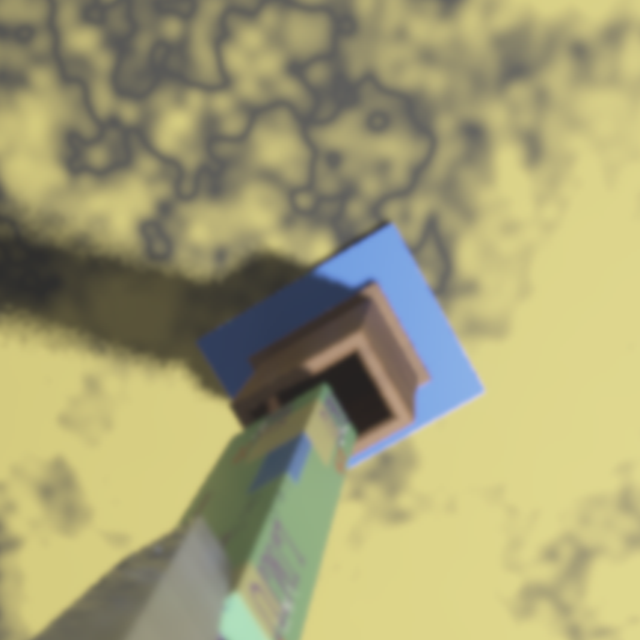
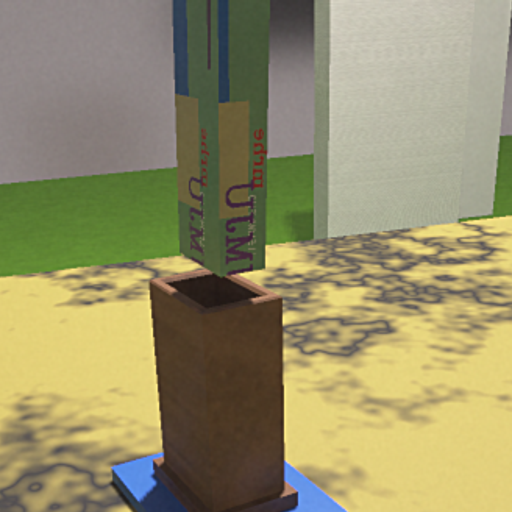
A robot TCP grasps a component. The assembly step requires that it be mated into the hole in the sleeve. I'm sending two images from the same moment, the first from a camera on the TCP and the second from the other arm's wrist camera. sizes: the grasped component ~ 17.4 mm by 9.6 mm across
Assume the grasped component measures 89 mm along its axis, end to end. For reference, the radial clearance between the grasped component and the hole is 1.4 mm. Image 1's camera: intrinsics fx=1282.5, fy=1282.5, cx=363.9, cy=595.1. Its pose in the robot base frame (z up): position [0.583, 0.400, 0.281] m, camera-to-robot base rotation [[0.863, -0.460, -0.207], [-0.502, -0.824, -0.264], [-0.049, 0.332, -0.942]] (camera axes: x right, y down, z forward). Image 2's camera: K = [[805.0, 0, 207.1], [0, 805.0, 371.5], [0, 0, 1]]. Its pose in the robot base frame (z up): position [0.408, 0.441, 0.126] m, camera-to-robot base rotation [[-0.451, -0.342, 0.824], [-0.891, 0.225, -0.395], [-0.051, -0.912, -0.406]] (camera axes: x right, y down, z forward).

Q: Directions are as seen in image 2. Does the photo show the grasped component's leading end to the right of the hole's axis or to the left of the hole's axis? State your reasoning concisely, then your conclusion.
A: Tip at [220, 261], hole at [212, 287]
Gap along the axis ≈ 6.5 mm
Pushed straight in, it lands at [222, 292]
Its miss has a component of 9.5 px right
Scale that way ≈ 5.02 px/mm
Offset = 9.5 / 5.02 = 1.9 mm
=> right
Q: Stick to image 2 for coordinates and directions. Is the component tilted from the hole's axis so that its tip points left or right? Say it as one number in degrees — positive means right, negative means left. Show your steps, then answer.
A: Tip at [220, 261]
30 mm back along its center line: [219, 98]
If it were straight, that would be at [213, 98]
The difference has a component of 6.2 px right
At about 5.61 px/mm, that's 6.2 / 5.61 = 1.1 mm
Its rear end leans asin(1.1 / 30) = 2° that way, so its tip points left
=> -2
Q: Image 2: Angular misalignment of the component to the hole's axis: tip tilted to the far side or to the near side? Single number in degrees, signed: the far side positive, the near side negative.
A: 1
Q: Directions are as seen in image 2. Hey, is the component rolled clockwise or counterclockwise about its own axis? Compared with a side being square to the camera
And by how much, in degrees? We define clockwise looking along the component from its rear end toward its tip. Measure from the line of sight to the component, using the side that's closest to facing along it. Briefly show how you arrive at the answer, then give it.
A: Across its tip, its midline runs from [198, 264] to [242, 257]
Square to the camera, that would run from [196, 261] to [245, 260]
So it's rolled about 28° counterclockwise
=> counterclockwise, 28°
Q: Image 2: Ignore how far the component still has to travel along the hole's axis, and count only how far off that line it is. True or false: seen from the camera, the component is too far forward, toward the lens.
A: True
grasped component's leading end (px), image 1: [294, 435]
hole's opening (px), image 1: [321, 414]
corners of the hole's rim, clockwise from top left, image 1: [248, 412], [355, 350], [394, 417], [288, 476]
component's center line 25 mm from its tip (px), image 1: [273, 480]
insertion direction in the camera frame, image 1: [0.05, -0.33, 0.94]
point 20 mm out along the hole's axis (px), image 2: [207, 187]
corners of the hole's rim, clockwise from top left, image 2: [164, 280], [216, 269], [264, 294], [207, 306]
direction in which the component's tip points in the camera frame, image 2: [0.01, 0.91, 0.42]
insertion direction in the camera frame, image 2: [0.05, 0.91, 0.41]
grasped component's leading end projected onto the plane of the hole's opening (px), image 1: [298, 427]
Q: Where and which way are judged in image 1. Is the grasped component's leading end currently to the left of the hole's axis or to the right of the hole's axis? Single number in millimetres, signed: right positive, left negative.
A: -3.8
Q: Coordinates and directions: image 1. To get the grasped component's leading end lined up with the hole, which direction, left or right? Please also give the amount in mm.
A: right, 3.8 mm
